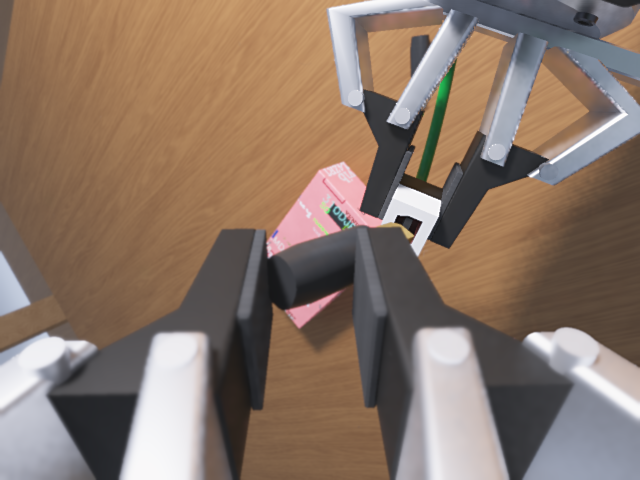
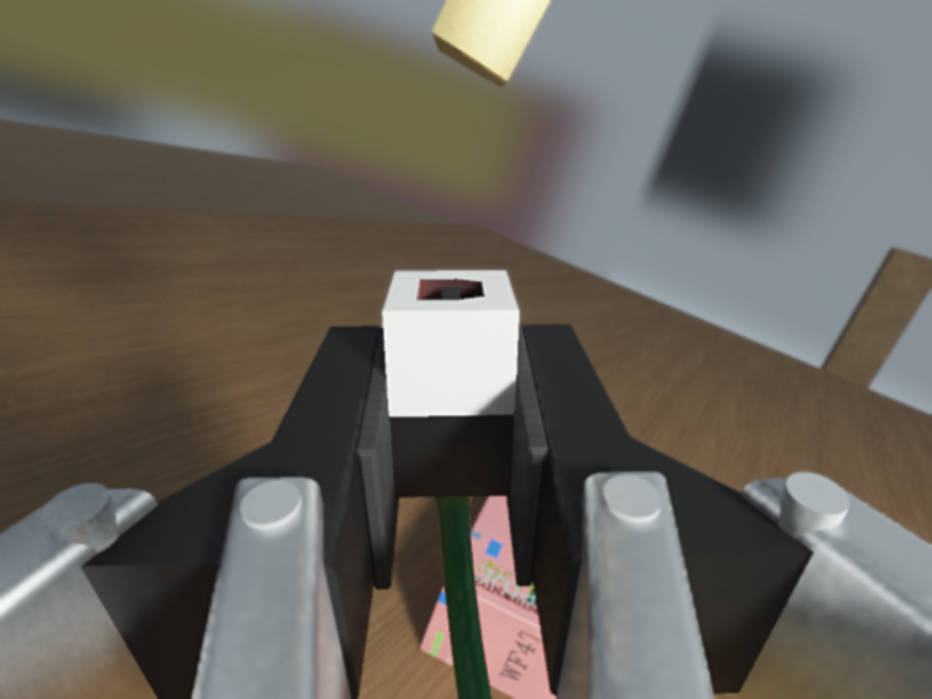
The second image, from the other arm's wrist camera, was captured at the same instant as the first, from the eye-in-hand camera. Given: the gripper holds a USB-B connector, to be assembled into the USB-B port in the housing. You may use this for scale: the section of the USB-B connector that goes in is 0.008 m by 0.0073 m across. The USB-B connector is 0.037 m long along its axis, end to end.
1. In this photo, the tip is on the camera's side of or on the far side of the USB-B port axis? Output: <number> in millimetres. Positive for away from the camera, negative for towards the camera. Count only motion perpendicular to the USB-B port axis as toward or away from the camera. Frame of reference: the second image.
-8
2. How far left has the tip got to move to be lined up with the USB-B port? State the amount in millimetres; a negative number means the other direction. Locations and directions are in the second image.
2
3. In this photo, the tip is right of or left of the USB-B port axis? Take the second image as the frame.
right
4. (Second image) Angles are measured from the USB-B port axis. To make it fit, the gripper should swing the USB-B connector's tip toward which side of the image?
Right
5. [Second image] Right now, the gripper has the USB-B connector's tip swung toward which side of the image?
Left
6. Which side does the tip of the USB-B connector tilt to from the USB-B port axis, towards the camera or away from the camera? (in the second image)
towards
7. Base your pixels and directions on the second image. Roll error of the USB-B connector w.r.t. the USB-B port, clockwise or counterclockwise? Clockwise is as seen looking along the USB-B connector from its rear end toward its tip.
clockwise
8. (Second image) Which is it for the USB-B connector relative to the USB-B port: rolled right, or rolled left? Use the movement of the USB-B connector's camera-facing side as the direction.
left
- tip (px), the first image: [397, 239]
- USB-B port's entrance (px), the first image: [405, 228]
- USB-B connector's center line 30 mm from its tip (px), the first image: [306, 272]
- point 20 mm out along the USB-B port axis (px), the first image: [394, 259]
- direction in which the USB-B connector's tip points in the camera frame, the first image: [0.73, -0.23, 0.64]
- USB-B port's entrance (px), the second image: [450, 288]
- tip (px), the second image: [469, 64]
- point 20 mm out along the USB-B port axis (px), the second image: [449, 108]
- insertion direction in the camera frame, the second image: [0.00, 0.91, 0.41]
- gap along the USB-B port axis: 24 mm
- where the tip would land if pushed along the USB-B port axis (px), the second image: [468, 311]
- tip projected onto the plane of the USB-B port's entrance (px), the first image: [409, 203]
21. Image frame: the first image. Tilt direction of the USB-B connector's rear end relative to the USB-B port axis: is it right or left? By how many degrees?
left, 29.2 degrees
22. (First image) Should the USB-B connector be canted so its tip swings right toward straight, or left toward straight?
Left
